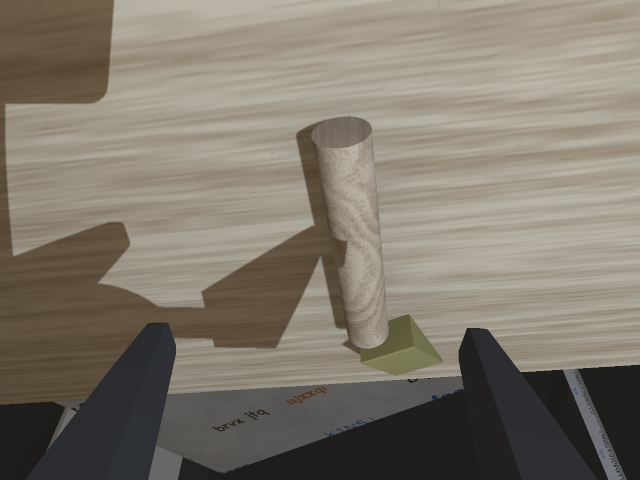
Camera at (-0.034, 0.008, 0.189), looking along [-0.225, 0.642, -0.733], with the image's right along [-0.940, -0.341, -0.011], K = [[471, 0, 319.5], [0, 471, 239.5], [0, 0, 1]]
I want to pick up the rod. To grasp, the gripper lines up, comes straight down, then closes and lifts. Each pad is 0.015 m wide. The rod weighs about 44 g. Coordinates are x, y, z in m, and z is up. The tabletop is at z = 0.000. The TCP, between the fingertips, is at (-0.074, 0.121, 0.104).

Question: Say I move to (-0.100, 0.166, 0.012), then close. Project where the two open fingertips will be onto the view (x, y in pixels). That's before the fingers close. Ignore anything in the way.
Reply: (254, 248) and (424, 251)

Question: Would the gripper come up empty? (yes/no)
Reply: no

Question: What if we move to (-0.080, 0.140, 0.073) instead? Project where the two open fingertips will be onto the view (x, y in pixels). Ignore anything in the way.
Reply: (201, 299) and (433, 303)

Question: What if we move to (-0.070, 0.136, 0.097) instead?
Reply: (159, 338) and (424, 342)
